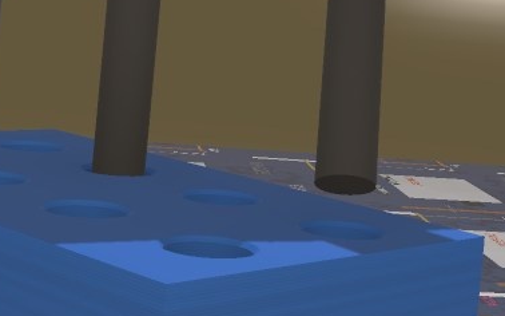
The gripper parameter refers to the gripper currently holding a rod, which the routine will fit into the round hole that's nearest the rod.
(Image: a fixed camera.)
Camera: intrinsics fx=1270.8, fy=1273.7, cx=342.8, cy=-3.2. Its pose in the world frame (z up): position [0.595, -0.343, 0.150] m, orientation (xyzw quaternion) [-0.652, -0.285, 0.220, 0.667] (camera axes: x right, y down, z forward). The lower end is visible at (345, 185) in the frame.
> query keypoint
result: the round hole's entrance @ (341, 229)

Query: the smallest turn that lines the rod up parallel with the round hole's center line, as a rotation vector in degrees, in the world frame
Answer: [20, 20, 0]
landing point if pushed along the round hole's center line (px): (341, 227)

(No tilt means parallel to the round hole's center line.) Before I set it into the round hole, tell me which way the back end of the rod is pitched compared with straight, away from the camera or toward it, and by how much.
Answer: Away from the camera by 28°

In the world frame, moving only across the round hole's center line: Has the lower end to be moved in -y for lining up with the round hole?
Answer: yes
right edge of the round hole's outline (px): (382, 233)
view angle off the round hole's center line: 79 degrees

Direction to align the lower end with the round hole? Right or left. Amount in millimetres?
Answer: 0.1 mm right

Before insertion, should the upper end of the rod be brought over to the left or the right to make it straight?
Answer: right
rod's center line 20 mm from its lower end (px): (352, 74)

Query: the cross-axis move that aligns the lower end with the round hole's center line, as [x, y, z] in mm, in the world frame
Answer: [1.0, -1.0, 0.0]
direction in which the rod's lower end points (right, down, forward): [-0.06, 0.89, -0.46]

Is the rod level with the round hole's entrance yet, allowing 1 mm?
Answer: no

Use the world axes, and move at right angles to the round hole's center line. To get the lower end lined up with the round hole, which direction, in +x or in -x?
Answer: +x
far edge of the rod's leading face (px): (344, 194)
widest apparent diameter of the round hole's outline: 82 px
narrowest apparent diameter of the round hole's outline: 16 px
